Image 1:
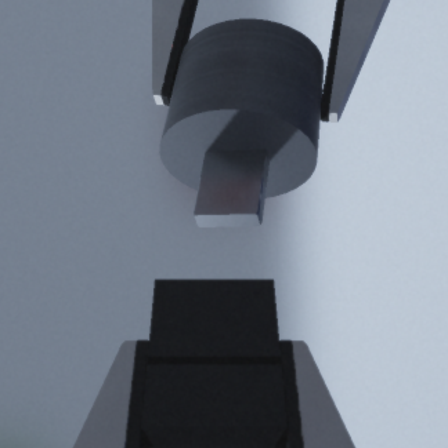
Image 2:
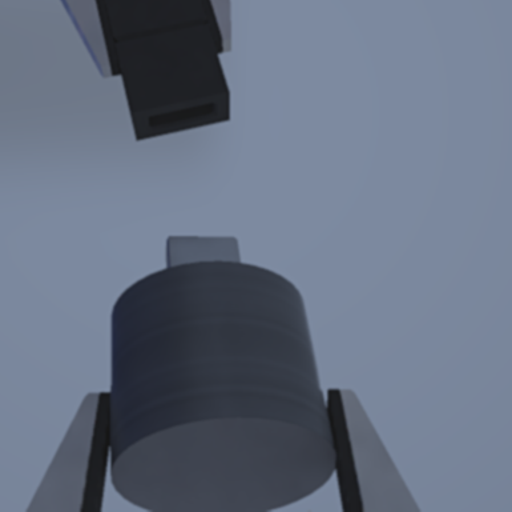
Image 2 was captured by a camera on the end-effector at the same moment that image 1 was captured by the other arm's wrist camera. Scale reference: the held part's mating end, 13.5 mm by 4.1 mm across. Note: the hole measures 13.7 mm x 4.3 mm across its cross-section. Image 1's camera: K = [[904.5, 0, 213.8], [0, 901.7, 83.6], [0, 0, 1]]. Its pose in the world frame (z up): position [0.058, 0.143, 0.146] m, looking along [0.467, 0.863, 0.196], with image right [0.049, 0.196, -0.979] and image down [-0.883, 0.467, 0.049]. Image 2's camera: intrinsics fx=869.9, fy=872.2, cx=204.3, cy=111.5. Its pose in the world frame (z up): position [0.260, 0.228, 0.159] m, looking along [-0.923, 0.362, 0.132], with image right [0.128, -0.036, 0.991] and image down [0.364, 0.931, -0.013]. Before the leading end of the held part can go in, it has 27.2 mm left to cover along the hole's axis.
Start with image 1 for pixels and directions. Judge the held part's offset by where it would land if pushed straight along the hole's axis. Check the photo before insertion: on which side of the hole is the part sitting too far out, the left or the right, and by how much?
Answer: The right, 2.5 mm
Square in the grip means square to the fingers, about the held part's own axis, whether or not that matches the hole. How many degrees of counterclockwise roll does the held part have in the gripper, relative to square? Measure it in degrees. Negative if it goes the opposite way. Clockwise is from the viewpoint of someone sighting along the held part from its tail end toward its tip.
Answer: -7.7
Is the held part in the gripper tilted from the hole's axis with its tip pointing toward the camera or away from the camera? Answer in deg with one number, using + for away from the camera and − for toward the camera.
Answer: 17.6
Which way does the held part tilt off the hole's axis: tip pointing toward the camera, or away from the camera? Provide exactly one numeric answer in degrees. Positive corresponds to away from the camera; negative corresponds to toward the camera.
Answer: 17.6
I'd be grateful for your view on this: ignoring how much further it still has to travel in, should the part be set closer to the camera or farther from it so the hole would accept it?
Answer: closer
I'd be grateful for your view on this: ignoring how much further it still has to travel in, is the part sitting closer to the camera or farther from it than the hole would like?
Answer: farther
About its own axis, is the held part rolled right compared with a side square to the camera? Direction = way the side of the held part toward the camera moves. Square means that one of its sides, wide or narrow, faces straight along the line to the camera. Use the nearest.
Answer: No
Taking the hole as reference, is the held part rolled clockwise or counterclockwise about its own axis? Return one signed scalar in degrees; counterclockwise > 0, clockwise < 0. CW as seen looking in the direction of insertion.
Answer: -11.0
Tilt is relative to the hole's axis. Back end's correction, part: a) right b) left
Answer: b
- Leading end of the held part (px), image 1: (227, 220)
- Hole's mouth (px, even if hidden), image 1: (214, 304)
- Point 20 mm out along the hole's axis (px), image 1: (214, 233)
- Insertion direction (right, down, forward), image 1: [0.00, 0.46, -0.89]
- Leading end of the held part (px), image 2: (201, 243)
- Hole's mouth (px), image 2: (182, 116)
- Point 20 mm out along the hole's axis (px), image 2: (205, 202)
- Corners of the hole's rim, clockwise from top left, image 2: (148, 118), (214, 103), (214, 115), (150, 129)
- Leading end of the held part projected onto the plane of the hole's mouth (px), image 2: (170, 125)
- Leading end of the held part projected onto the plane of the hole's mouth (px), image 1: (229, 313)
